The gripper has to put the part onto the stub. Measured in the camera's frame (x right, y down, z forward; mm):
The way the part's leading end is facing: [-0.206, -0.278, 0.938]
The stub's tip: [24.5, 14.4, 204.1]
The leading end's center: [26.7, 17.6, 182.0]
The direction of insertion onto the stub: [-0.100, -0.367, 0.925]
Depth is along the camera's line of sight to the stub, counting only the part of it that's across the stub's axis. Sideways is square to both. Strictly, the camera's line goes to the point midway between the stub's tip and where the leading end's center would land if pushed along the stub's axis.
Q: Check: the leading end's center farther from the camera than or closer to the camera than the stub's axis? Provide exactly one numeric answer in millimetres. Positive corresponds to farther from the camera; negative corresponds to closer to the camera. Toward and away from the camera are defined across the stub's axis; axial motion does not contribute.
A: -4.6
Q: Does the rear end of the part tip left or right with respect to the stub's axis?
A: Right
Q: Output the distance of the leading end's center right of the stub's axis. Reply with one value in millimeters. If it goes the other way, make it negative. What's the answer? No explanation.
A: +2.3
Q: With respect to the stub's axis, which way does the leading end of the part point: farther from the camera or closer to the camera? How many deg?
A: Farther, 2 degrees
